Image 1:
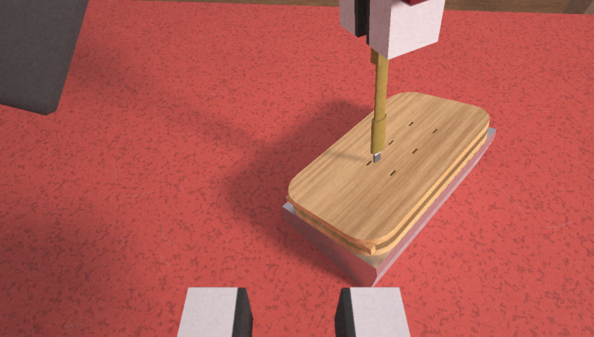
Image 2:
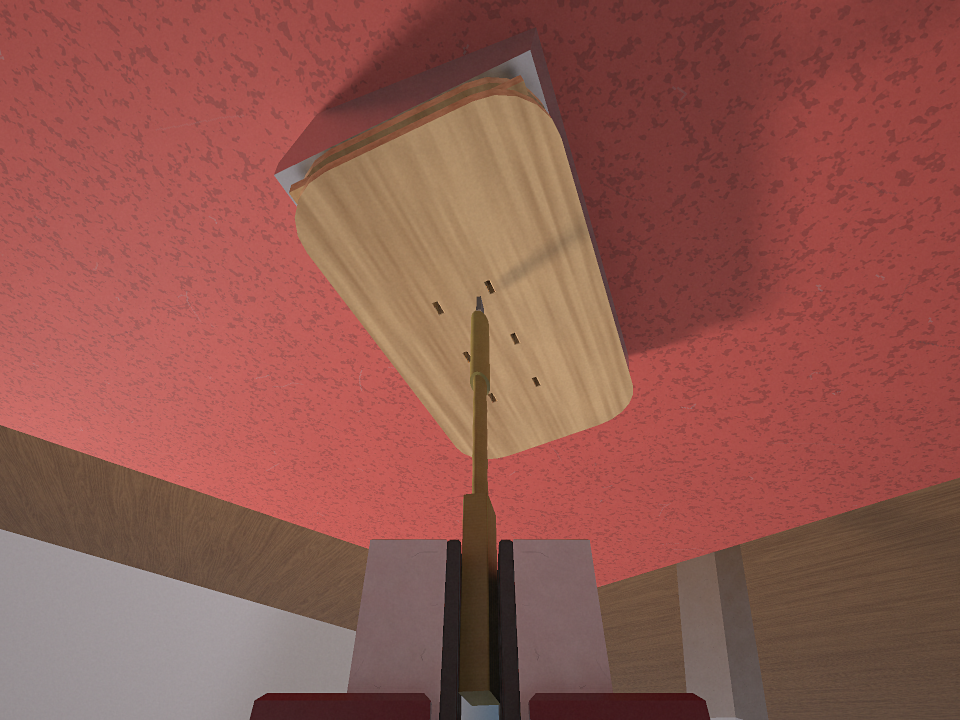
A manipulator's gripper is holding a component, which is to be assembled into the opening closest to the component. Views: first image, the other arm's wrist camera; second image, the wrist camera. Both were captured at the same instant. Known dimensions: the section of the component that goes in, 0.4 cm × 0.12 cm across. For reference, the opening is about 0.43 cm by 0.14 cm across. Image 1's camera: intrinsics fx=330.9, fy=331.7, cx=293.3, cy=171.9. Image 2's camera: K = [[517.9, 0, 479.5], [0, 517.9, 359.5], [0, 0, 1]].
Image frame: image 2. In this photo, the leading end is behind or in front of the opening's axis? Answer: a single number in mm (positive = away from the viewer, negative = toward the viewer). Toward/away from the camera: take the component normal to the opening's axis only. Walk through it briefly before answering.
Image 2: leading end at [480, 302], opening at [489, 287]
Image 1: leading end at [376, 160], opening at [368, 162]
Let g be the gap along the axis, d the offset away from image 2's camera, and s the offset to the right in image 2
s ≈ -3.3 mm
In image 2 it looks 3.2 mm out along the axis: 0.59 g + 0.81 d + 0.02 s = 3.2
In image 1 it looks 4.2 mm across the axis (right is positive): 0.8 d - 0.61 s = 4.2
Solving: g = 1.8 mm, d = 2.7 mm
=> 2.7
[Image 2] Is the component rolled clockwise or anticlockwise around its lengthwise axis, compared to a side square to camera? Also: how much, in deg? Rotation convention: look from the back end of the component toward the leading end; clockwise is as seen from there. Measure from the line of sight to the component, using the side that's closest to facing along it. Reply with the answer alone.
Anticlockwise, 11°
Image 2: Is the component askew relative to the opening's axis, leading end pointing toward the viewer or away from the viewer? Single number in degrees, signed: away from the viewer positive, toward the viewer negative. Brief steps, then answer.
If it were straight, the component would be seen about 38° from end-on
It's seen about 40° from end-on
Its back end leans 40 - 38 = 2° away from the viewer, so its leading end points toward the viewer
=> -2
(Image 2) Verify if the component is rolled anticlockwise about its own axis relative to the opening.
No
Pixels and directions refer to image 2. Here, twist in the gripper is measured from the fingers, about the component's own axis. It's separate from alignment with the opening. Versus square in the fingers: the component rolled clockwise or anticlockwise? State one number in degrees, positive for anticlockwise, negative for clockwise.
11
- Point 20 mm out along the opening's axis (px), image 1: [365, 133]
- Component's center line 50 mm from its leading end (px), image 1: [381, 78]
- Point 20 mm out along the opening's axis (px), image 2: [501, 336]
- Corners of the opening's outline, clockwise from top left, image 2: [484, 282], [489, 280], [495, 292], [490, 294]
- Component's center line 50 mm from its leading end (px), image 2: [480, 464]
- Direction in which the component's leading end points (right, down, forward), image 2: [0.00, -0.72, 0.69]
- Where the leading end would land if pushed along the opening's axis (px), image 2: [479, 298]
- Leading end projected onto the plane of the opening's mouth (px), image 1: [376, 163]
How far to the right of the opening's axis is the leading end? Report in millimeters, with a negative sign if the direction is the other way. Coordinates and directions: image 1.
4.2
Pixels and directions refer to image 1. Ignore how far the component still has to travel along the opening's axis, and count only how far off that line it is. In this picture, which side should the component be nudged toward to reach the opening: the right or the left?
It should be nudged toward the left.
